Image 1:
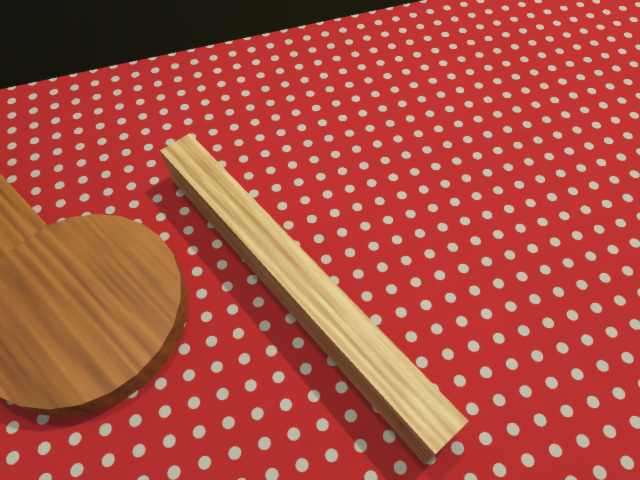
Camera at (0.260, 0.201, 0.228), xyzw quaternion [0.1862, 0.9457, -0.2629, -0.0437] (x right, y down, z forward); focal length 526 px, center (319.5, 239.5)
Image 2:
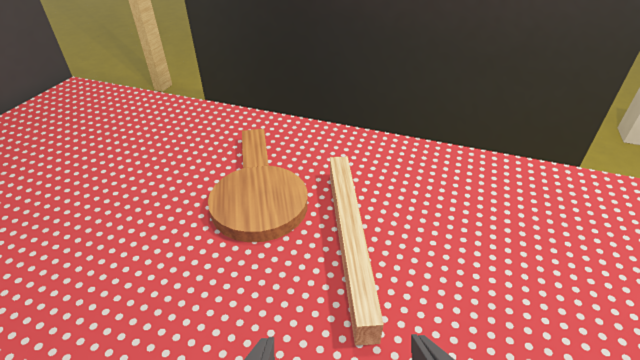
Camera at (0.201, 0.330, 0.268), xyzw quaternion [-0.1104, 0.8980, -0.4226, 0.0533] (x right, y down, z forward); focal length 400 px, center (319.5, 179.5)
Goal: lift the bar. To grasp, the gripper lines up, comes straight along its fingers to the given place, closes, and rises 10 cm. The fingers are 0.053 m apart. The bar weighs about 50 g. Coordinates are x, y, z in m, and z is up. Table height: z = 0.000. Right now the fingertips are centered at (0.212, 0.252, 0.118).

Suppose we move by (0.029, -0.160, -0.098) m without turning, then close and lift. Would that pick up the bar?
Yes
